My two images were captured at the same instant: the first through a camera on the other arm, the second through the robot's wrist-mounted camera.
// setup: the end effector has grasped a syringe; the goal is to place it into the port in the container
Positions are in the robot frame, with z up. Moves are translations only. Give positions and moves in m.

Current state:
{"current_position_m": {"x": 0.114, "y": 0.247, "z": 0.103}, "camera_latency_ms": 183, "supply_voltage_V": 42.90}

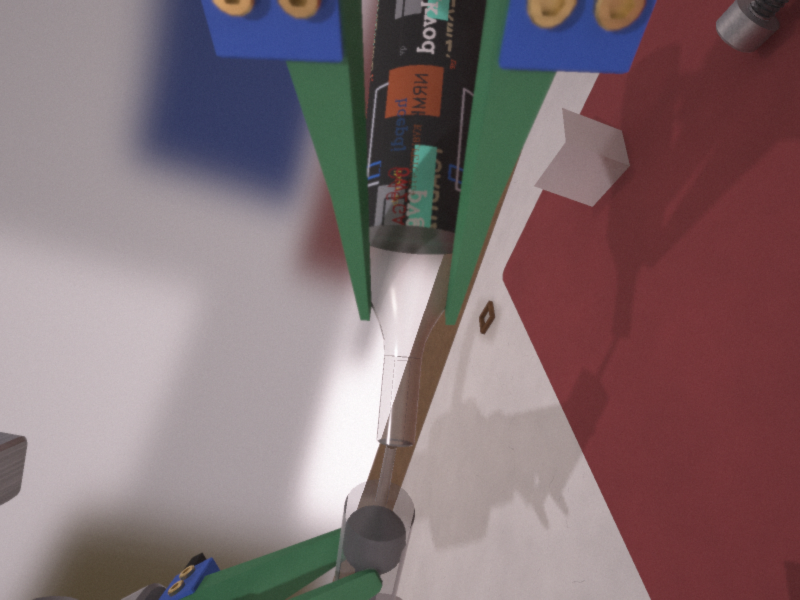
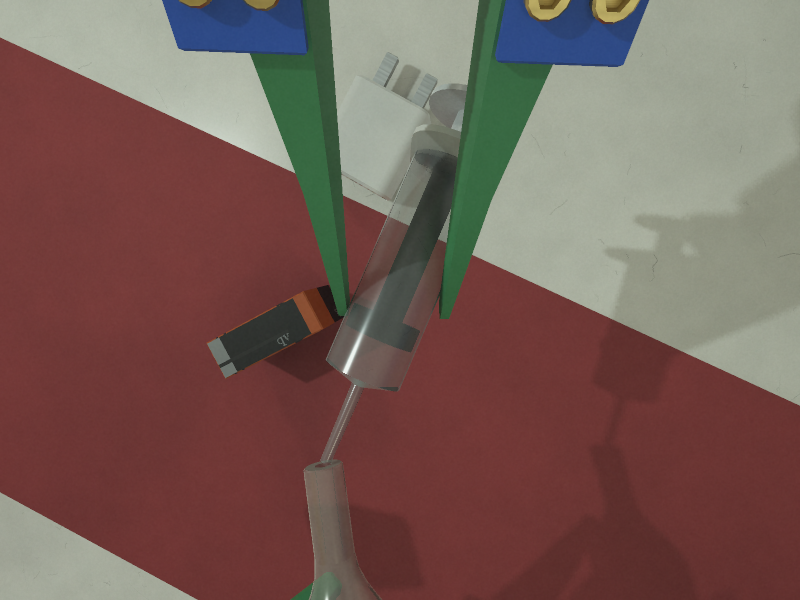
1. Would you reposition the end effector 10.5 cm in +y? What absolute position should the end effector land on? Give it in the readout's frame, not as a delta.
{"x": 0.114, "y": 0.352, "z": 0.103}
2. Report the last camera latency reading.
183 ms
